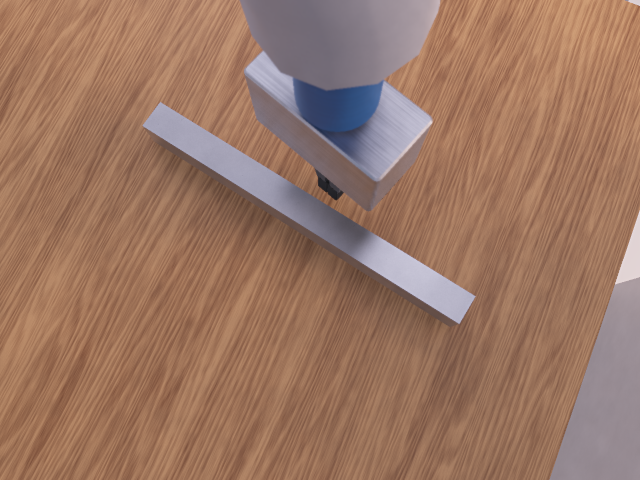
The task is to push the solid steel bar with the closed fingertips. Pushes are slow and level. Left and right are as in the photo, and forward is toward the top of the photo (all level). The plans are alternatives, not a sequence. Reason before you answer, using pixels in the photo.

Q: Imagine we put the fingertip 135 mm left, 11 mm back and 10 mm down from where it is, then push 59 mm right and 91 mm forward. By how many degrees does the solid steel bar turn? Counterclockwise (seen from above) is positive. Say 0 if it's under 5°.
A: Center of mass: [303, 213]
Path: [149, 205] to [232, 91]
Looking along the push, its line passes 101 mm left of the center of mass.
Pushing on the left turns it clockwise.
Answer: -25

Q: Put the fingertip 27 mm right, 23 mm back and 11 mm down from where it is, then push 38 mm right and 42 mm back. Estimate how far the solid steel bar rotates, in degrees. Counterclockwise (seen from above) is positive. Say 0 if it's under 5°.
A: Center of mass: [303, 213]
Path: [369, 221] to [423, 277]
Looking along the push, its line passes 33 mm left of the center of mass.
The fingertip meets that side 75° from head-on, so it slides along it, and the force ends up near the center of mass.
Answer: 0

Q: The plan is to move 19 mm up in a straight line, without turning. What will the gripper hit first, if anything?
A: Path of the gripper's tip: [332, 186] to [333, 178]
Height above the table: 16 mm to 35 mm
Nothing is in the way.
Answer: Nothing
